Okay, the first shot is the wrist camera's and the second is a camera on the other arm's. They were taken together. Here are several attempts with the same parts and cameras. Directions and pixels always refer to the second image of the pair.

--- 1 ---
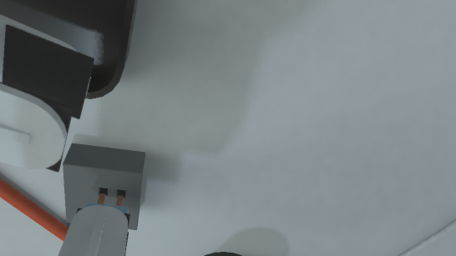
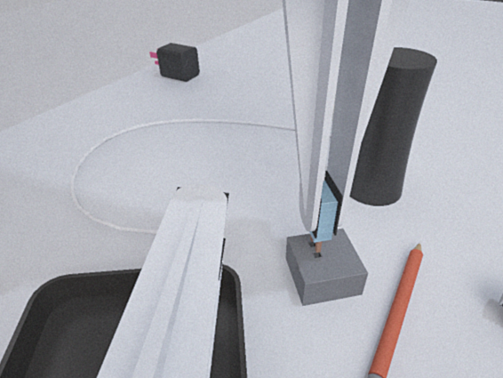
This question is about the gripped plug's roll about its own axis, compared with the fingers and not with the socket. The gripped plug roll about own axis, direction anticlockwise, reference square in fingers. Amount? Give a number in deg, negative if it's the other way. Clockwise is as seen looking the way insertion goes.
0.0
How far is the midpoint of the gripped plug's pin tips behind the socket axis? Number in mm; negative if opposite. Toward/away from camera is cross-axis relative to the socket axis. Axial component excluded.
0.0
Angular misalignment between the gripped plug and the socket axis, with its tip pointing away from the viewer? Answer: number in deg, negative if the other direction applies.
0.0
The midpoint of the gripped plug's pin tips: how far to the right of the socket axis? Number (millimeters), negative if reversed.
0.0
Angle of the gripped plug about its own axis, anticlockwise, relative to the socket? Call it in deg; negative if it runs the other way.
0.0
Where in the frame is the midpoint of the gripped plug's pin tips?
(315, 245)
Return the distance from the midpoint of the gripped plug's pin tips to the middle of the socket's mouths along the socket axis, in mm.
2.9

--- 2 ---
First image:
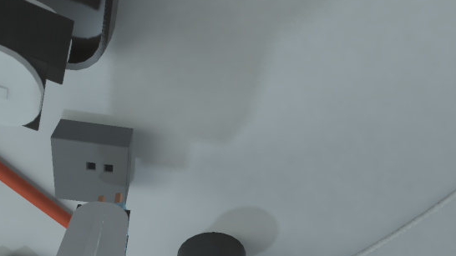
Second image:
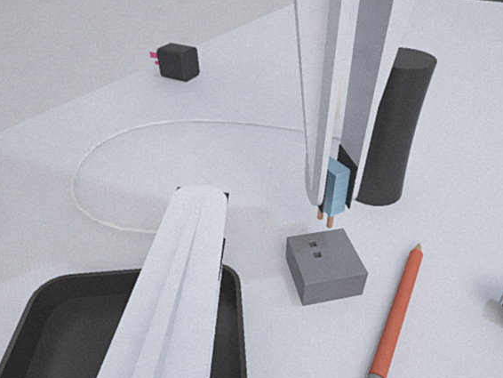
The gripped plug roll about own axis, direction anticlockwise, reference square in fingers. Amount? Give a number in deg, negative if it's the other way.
18.5
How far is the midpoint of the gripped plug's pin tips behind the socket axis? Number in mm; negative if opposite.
8.8
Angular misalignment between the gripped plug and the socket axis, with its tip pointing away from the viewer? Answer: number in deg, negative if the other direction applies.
-2.2
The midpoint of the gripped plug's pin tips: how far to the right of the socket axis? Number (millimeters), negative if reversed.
3.2
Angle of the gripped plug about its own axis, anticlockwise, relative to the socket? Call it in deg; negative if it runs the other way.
18.5
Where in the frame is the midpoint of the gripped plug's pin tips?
(324, 222)
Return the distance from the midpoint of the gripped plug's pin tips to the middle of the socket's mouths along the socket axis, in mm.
11.9

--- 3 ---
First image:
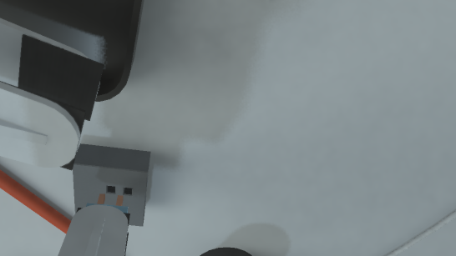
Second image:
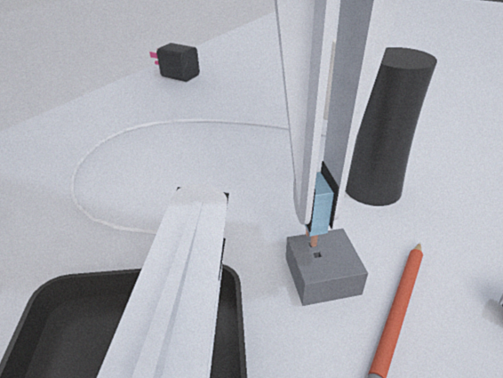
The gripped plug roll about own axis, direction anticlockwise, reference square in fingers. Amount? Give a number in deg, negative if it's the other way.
2.2
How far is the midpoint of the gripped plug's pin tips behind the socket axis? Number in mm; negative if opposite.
-3.7
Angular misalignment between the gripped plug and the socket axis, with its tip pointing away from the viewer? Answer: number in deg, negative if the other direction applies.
0.0
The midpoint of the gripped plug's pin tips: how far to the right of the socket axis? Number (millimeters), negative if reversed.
-2.7
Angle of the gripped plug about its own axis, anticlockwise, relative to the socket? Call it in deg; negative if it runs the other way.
1.5
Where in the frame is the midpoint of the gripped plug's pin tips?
(310, 239)
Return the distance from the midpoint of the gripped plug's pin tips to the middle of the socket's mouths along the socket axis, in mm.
10.3

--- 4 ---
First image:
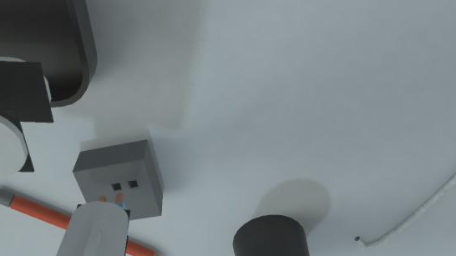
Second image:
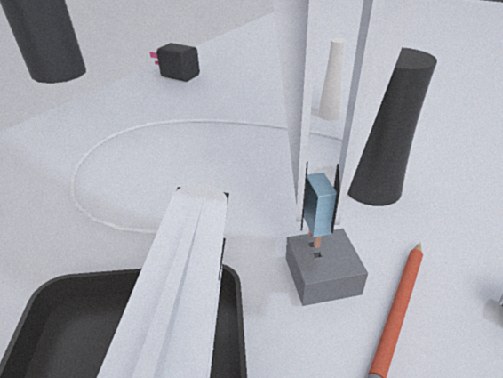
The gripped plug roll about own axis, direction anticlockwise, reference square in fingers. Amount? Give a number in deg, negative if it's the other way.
21.2
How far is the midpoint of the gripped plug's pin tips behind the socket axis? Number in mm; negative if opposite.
-4.9
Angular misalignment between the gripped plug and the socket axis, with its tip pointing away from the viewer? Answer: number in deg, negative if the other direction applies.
0.0
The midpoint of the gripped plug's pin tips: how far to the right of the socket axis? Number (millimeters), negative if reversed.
-1.0
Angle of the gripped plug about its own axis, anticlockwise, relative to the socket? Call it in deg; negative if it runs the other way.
1.5
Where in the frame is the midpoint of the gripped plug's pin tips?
(313, 240)
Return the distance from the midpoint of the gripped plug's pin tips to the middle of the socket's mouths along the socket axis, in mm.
11.0

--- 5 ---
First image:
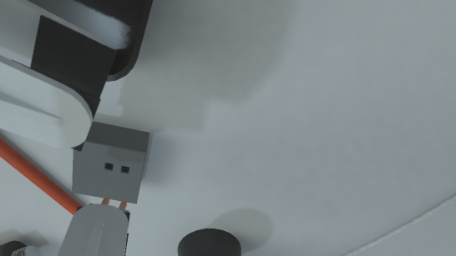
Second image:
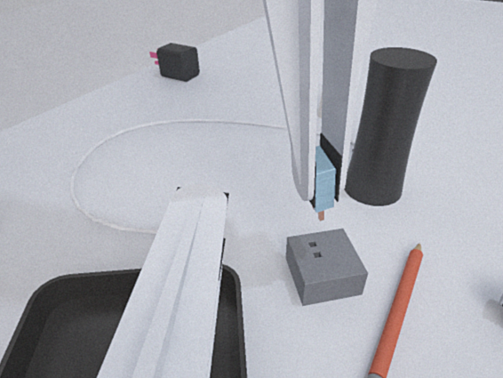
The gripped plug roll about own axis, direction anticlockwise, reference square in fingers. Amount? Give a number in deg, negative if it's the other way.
0.0
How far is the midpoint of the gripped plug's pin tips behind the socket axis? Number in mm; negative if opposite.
2.5
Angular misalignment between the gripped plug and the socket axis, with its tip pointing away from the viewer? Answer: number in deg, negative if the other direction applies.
9.6
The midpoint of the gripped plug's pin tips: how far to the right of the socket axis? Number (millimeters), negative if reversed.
-0.7
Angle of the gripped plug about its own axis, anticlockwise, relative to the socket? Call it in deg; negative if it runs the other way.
4.4
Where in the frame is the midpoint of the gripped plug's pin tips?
(318, 213)
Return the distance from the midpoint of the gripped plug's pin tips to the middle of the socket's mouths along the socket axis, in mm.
23.2

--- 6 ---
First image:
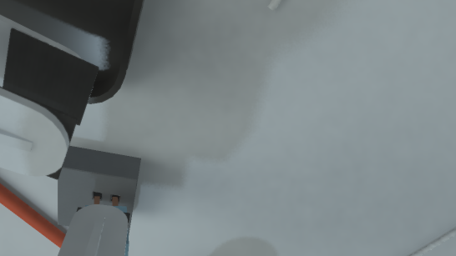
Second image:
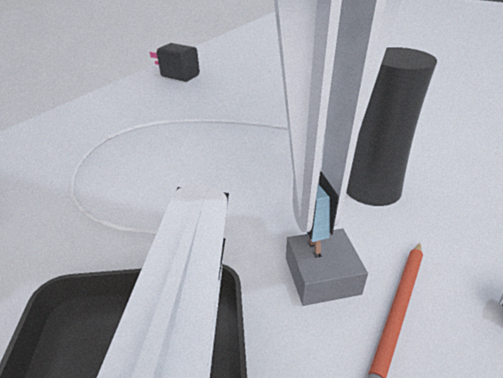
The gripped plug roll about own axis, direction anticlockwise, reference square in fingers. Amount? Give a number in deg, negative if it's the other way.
-0.2
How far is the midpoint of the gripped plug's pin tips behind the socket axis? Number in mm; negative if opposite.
0.0
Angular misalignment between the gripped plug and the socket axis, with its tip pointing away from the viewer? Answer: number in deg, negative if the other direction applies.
-5.9
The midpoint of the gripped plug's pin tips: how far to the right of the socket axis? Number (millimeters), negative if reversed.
-0.1
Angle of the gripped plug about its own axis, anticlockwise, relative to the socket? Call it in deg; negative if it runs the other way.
3.4
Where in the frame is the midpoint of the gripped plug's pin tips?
(314, 247)
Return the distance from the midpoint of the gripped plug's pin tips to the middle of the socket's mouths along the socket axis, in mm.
1.0
